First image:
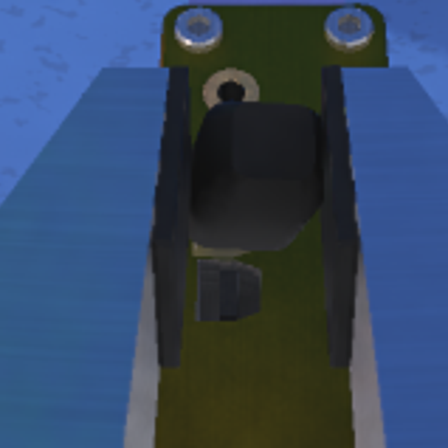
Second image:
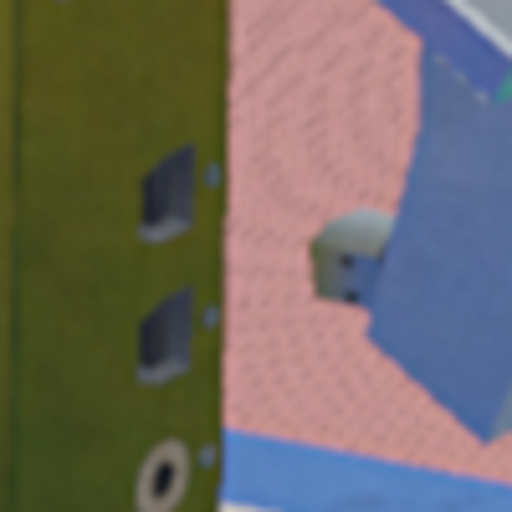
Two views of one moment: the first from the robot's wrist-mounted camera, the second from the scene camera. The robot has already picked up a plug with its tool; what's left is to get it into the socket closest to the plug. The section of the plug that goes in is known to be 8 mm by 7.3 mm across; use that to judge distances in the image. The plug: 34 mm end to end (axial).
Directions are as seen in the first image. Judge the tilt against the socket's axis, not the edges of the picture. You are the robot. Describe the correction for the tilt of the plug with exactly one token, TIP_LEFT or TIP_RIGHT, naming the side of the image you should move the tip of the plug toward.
TIP_RIGHT
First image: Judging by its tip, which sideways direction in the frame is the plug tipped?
Left
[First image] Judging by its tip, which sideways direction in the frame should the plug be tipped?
Right
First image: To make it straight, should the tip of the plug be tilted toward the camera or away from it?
The tip should be tilted 11° toward the camera.
